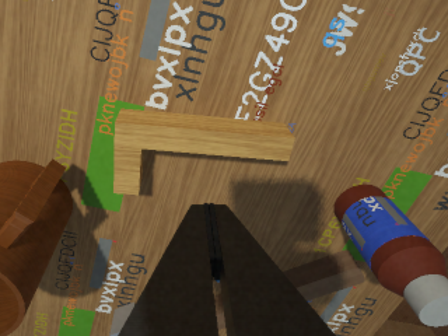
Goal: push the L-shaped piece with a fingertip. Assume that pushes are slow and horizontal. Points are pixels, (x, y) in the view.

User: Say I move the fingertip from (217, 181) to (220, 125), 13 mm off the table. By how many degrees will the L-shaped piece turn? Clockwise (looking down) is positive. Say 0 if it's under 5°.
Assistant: -20

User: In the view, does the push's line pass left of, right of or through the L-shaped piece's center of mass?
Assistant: Right of it

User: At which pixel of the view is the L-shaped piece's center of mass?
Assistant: (184, 141)

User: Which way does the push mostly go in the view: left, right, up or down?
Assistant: up
